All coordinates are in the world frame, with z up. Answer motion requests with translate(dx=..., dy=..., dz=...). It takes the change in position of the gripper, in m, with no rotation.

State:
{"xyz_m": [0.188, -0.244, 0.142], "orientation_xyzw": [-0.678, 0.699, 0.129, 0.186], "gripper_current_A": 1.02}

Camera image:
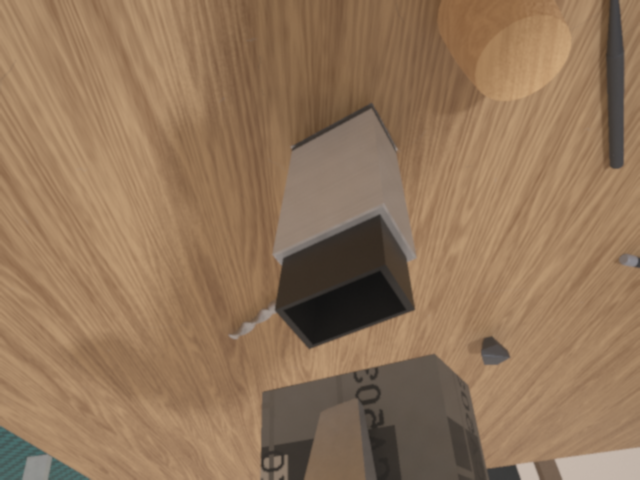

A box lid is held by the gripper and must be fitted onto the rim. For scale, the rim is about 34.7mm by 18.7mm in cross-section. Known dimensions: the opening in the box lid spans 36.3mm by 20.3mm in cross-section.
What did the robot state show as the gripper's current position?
[0.188, -0.244, 0.142]
